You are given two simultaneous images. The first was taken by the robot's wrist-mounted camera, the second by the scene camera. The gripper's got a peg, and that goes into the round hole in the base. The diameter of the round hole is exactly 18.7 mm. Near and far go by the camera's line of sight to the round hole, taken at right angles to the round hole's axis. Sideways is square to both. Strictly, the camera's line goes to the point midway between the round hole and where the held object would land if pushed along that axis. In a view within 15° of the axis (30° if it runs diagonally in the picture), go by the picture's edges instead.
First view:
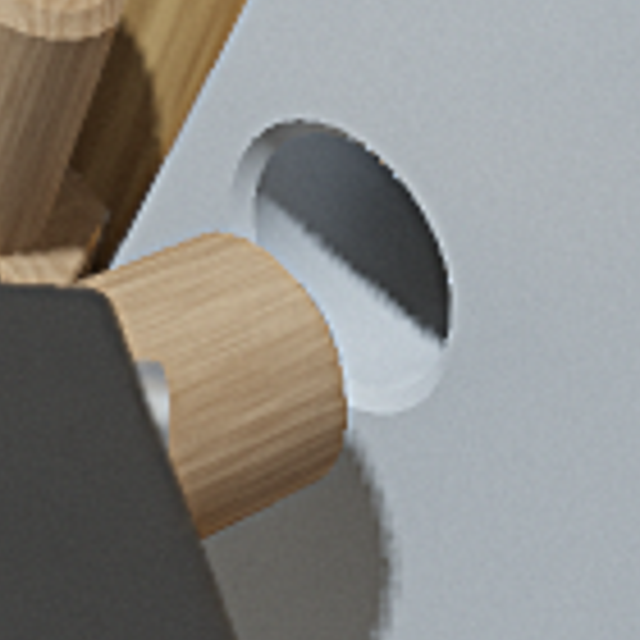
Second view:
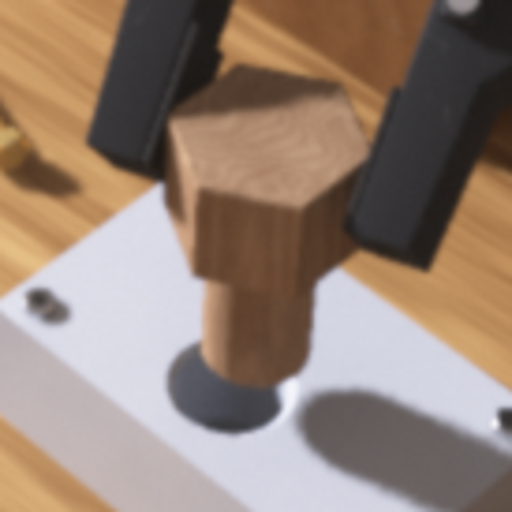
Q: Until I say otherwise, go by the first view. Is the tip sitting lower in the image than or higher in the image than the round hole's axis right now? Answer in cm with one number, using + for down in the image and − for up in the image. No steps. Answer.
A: +0.34
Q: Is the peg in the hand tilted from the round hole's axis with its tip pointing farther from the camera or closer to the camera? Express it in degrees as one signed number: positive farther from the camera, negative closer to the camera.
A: 0
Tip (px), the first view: [267, 350]
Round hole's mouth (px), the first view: [335, 264]
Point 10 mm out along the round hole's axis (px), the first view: [239, 305]
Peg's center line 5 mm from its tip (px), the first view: [217, 372]
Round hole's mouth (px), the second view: [231, 385]
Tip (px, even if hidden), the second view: [255, 352]
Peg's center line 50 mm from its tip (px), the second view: [269, 143]
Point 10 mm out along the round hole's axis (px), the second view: [233, 346]
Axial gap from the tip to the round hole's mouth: 0.84 cm
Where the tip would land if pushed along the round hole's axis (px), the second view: [253, 384]
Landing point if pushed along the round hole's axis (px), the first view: [347, 314]
